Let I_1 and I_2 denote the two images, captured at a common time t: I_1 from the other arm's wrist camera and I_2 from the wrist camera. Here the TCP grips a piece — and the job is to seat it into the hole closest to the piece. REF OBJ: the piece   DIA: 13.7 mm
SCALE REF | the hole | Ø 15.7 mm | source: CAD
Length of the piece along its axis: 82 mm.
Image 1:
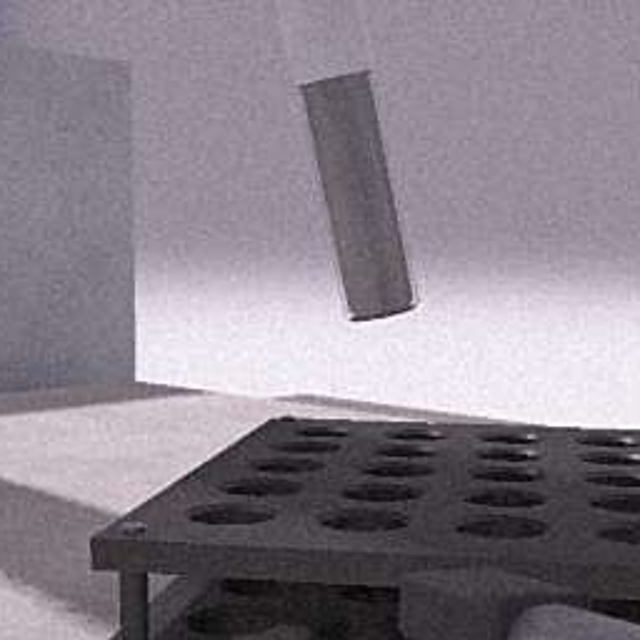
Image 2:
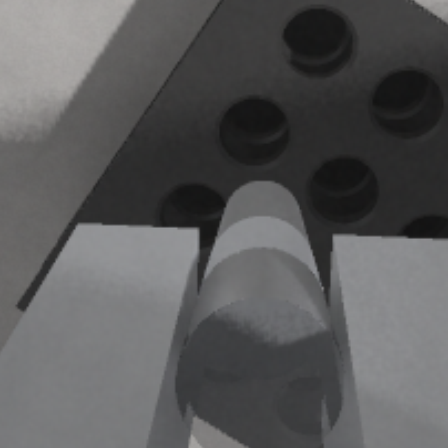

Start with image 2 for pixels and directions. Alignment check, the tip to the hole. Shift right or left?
Left
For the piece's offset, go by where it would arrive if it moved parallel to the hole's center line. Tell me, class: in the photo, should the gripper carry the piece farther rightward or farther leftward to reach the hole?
It should carry it farther leftward.
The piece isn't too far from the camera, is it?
Yes, it is.
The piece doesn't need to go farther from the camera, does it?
No, it doesn't.
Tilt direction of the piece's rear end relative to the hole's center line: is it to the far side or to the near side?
Near side
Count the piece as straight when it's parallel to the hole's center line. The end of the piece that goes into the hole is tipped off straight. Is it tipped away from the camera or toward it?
away
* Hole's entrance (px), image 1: (363, 519)
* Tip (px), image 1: (383, 313)
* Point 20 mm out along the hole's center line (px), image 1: (364, 409)
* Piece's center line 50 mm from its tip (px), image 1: (323, 23)
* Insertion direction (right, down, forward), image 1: [-0.01, 0.99, 0.16]
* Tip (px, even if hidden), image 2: (262, 218)
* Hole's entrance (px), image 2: (254, 133)
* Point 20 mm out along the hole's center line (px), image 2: (251, 163)
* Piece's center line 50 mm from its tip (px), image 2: (261, 286)
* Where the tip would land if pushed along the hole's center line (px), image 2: (266, 153)
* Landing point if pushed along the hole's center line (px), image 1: (380, 514)
